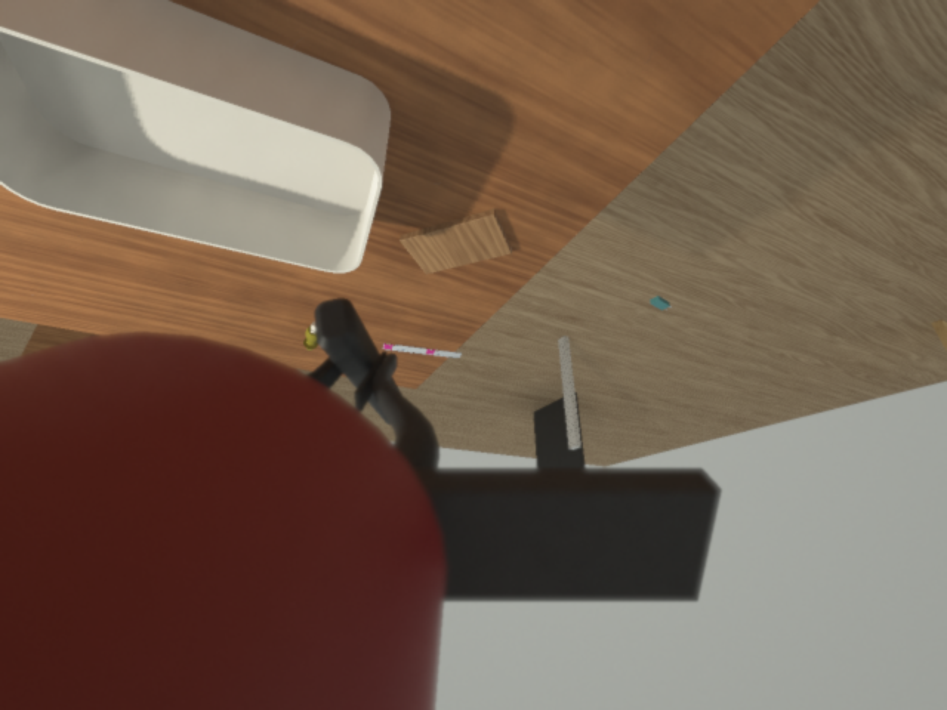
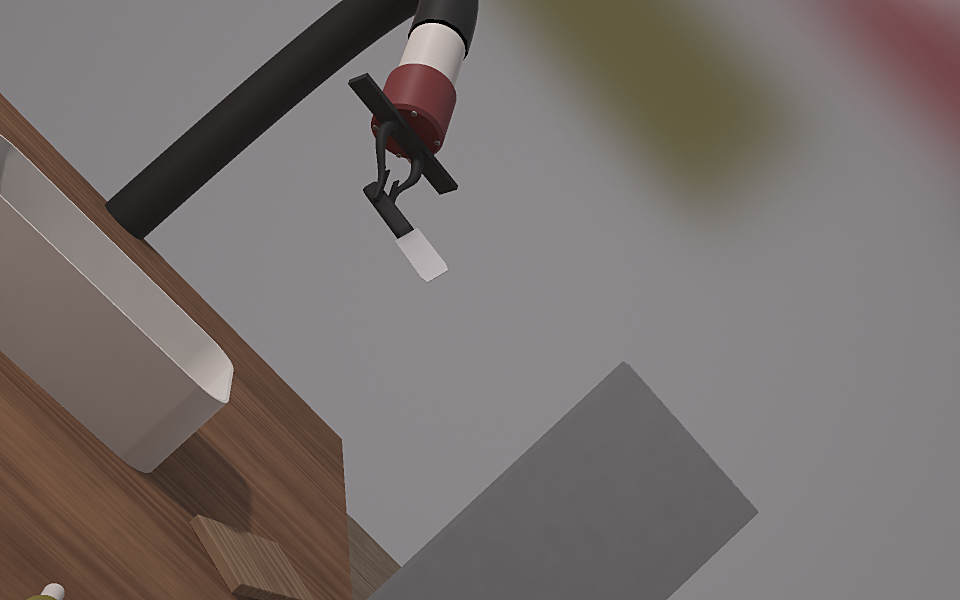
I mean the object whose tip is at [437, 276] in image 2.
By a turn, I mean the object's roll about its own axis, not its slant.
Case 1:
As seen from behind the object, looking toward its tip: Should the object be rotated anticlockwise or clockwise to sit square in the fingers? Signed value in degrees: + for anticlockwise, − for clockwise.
-12
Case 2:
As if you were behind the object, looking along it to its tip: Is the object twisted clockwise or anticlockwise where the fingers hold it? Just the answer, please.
anticlockwise
